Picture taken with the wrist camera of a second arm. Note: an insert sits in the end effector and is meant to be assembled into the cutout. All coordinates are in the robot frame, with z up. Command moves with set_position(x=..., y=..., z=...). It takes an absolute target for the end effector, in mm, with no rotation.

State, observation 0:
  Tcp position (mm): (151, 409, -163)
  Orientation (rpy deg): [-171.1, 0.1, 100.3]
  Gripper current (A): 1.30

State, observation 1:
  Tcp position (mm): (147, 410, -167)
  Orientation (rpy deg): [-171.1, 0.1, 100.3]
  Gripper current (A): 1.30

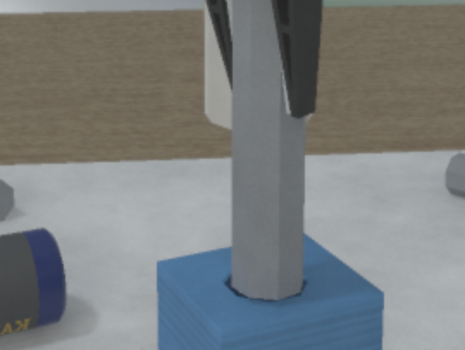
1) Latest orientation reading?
[-171.1, 0.1, 100.3]
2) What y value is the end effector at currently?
410 mm
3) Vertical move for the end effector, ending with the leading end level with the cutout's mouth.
set_position(x=147, y=410, z=-169)
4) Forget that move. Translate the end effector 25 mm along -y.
set_position(x=147, y=385, z=-167)
